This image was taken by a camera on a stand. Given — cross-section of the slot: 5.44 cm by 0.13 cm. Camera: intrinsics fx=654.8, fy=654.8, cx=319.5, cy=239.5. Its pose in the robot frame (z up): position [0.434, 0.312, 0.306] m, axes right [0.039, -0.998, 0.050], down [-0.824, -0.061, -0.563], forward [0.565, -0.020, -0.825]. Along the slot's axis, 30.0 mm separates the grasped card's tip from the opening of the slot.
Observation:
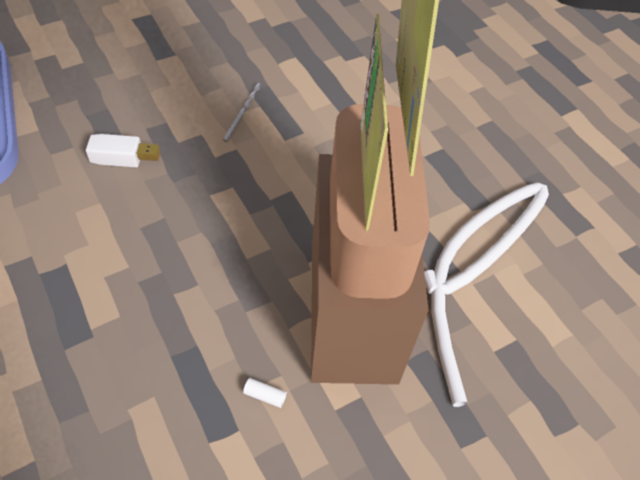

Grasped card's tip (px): [403, 117]
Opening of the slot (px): [391, 173]
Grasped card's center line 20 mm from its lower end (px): [408, 71]
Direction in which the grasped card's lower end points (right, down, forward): [0.02, 0.58, 0.81]
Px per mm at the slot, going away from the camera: 2.0
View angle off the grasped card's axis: 46°
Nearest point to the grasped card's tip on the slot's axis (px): [403, 117]
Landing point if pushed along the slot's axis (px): [391, 173]
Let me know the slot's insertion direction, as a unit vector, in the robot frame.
[0.00, 0.00, -1.00]
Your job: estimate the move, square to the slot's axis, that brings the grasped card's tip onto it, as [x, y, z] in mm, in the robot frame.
[0.0, 0.0, 0.0]
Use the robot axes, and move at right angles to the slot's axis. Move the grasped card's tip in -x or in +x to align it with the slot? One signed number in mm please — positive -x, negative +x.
0.0
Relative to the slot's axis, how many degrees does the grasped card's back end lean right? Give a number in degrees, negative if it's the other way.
-4
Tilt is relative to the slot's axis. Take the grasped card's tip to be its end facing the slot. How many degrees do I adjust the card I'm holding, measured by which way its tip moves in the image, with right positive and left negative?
-4°
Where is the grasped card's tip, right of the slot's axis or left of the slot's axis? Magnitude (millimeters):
0.0 mm
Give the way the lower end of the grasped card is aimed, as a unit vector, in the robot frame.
[-0.02, -0.07, -1.00]
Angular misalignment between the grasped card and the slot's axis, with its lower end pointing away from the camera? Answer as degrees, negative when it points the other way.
0
